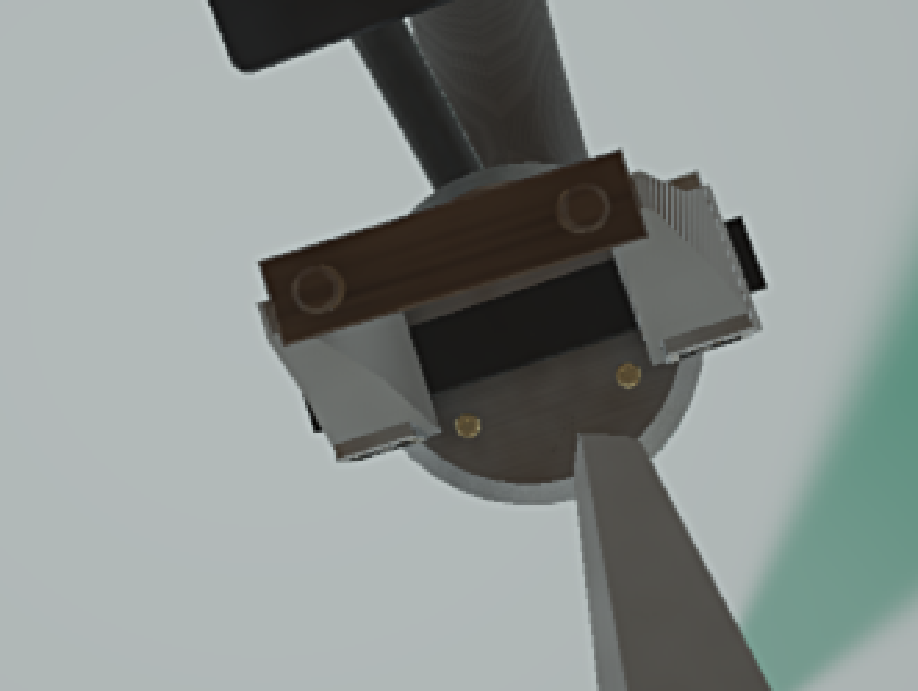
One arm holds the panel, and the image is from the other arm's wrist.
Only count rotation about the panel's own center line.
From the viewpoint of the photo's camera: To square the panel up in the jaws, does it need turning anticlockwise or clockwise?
Anticlockwise
